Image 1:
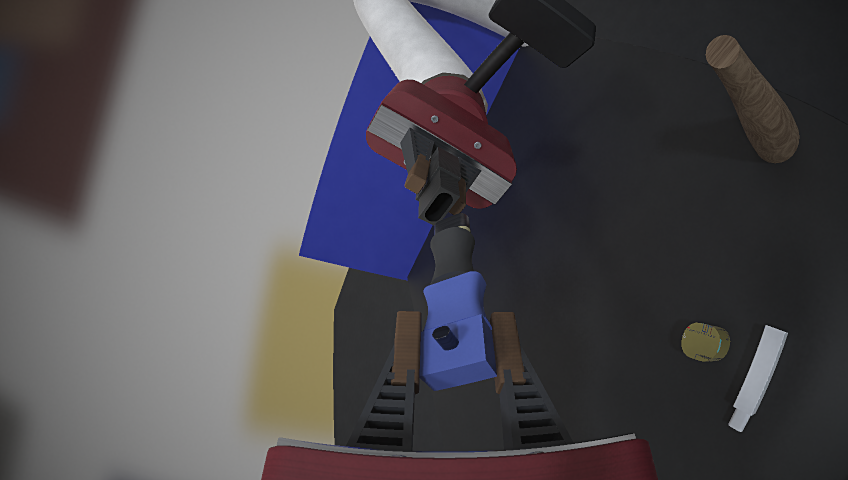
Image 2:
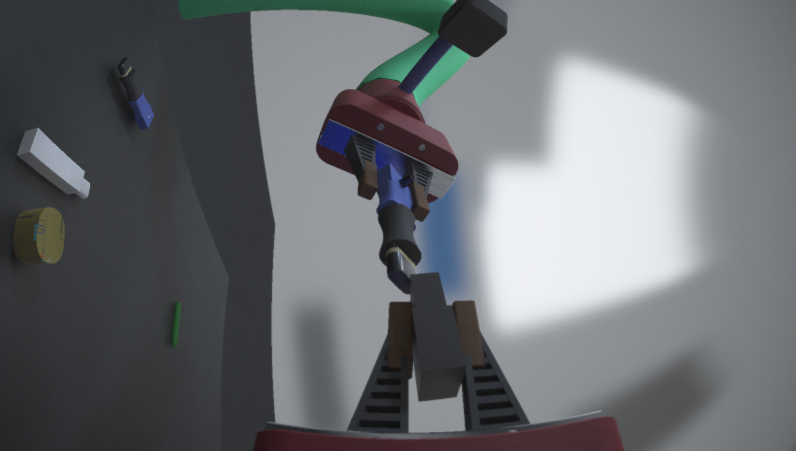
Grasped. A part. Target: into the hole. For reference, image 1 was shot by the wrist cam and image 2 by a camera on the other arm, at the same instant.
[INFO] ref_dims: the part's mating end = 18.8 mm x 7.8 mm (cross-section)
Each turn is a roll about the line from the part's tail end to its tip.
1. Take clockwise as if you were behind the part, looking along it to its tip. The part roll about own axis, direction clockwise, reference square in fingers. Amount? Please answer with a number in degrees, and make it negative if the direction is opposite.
-27.4

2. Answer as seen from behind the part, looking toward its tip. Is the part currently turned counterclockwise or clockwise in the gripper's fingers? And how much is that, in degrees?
Counterclockwise, 27.4°

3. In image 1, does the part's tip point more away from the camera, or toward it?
Away
